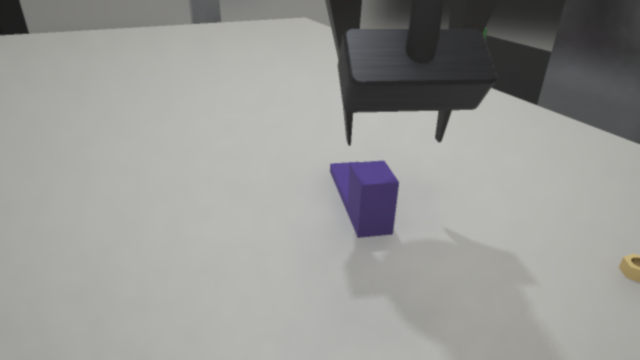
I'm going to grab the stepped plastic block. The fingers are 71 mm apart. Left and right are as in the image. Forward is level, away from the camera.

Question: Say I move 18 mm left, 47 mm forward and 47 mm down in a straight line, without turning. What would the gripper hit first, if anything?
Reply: Nothing
